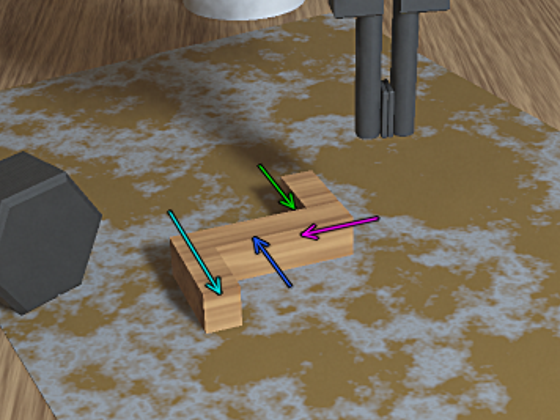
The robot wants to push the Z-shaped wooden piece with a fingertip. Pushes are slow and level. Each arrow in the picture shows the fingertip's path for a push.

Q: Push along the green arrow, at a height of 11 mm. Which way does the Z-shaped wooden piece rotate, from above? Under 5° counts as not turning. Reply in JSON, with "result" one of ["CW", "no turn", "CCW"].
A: {"result": "CW"}
